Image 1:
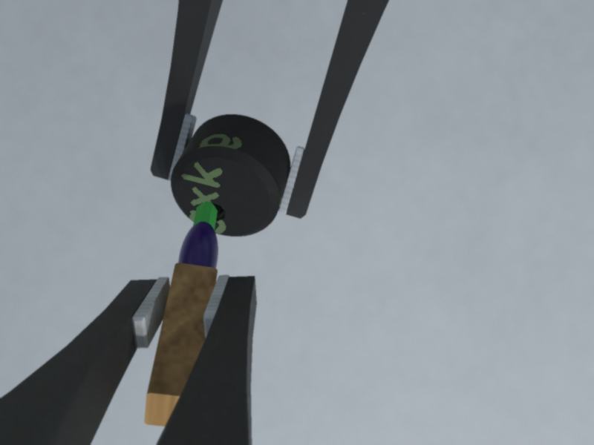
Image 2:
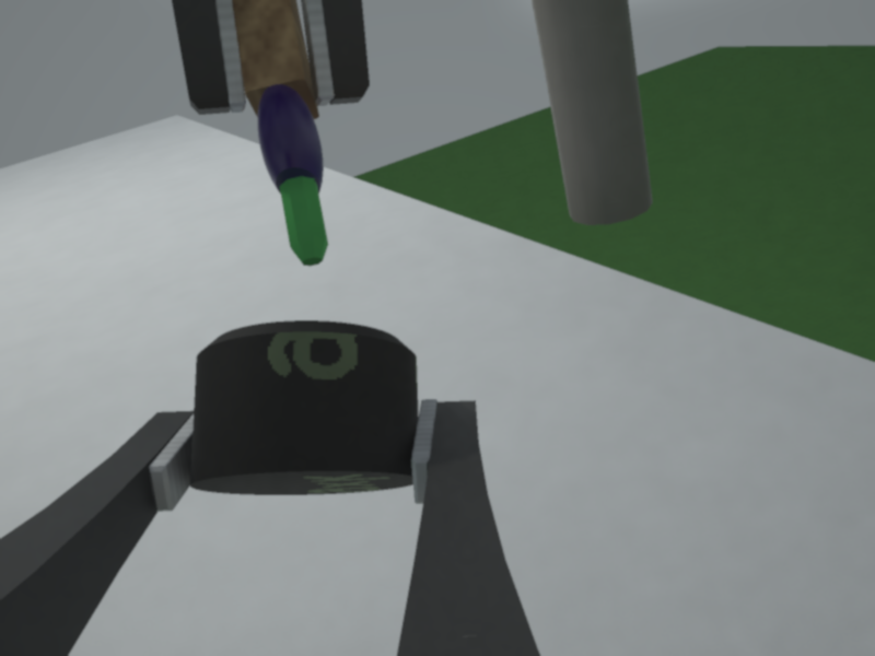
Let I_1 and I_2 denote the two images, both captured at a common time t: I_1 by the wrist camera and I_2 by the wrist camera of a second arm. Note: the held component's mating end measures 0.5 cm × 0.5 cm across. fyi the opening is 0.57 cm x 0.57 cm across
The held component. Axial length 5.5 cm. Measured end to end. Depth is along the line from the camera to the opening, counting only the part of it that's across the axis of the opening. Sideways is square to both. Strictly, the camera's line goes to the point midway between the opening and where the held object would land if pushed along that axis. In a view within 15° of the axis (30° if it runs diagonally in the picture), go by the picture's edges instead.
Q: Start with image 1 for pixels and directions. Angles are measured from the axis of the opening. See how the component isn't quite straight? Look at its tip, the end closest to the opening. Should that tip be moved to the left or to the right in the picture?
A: Right

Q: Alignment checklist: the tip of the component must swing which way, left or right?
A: right

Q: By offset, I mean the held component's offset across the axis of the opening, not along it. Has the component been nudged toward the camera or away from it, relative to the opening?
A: Toward it
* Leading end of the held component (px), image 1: (207,205)
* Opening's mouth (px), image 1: (214,212)
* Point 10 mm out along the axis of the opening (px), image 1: (203,236)
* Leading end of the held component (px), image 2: (312,261)
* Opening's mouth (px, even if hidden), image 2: (327,356)
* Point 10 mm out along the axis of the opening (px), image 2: (327,292)
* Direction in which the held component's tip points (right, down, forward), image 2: [0.21, 0.93, -0.29]
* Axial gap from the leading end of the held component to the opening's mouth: 10.6 mm
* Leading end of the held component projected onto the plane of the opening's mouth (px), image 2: (311,336)
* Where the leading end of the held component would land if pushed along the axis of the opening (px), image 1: (219,180)
